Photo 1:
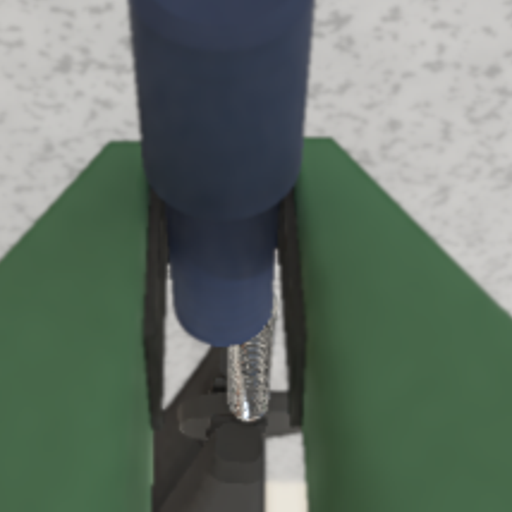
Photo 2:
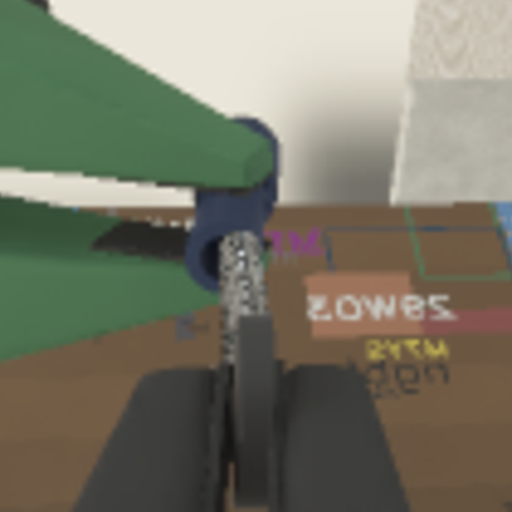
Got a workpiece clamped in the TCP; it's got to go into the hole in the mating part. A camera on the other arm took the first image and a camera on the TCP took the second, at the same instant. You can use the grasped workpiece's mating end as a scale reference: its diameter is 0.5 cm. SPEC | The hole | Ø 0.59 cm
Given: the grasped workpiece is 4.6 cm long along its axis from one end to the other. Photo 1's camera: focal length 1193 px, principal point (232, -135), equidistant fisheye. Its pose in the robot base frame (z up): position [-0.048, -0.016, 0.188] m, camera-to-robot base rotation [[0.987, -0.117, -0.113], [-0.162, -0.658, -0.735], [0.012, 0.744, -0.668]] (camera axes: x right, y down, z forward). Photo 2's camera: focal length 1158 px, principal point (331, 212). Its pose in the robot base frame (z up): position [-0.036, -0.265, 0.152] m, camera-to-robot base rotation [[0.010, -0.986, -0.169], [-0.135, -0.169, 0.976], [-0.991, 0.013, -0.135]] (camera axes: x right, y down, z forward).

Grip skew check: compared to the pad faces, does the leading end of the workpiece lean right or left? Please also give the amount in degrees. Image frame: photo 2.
left, 5 degrees
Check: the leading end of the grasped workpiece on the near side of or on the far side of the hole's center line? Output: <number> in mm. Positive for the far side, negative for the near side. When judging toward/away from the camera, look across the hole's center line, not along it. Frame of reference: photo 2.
-3.4
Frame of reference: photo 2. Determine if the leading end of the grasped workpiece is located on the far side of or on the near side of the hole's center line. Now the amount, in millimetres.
near side, 3.4 mm
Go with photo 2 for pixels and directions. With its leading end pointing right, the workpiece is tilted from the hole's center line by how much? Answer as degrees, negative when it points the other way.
-5
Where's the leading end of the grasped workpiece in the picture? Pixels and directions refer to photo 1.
(254, 301)
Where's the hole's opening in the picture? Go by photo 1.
(222, 302)
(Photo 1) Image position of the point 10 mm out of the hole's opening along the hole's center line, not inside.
(222, 346)
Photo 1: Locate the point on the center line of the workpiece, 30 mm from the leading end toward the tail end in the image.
(248, 394)
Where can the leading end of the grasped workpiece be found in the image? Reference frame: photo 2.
(239, 248)
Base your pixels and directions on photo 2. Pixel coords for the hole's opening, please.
(222, 258)
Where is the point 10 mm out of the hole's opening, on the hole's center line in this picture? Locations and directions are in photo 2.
(217, 290)
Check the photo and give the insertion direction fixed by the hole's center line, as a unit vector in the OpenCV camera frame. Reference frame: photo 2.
[-0.02, -0.33, 0.94]
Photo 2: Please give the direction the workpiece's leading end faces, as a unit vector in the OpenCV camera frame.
[-0.10, -0.33, 0.94]
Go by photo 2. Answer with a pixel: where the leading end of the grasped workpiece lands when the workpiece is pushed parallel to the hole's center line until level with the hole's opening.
(241, 235)
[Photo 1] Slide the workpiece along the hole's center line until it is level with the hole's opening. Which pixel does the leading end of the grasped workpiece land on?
(254, 281)
